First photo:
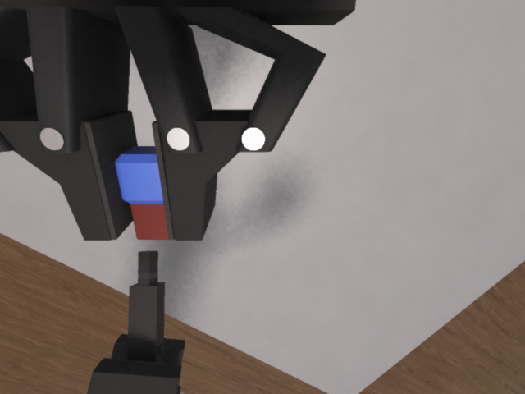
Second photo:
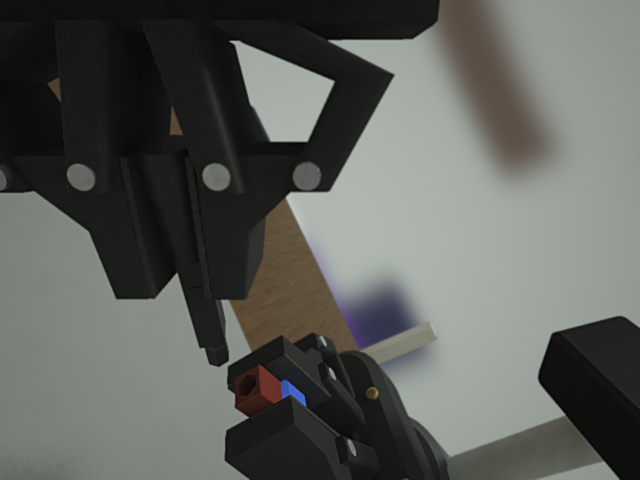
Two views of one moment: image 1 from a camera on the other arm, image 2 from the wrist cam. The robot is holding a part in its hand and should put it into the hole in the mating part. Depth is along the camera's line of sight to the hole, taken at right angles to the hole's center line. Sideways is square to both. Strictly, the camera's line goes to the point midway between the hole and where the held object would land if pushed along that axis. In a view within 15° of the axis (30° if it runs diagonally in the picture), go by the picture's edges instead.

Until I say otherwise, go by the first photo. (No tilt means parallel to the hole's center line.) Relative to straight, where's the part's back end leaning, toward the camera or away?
It's leaning toward the camera.
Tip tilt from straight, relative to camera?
28° away from the camera.
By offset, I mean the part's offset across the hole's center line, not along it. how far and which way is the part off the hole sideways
4.0 mm left
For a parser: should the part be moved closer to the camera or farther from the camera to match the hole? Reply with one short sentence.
It should be moved closer to the camera.
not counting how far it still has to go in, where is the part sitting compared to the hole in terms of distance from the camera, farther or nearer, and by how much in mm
farther, 5.0 mm
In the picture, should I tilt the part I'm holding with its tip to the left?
Yes
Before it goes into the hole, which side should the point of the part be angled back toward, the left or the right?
It should be angled back toward the left.
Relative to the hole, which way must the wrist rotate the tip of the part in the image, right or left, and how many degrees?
Left, 10 degrees
